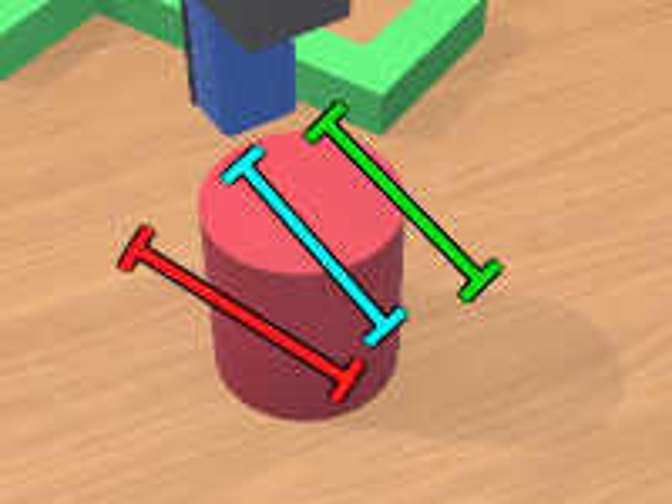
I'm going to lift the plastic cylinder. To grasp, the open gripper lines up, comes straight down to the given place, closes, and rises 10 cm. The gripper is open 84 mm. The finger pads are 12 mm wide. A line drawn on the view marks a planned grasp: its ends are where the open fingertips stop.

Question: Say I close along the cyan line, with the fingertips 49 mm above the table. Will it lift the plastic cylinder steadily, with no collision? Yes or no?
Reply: Yes
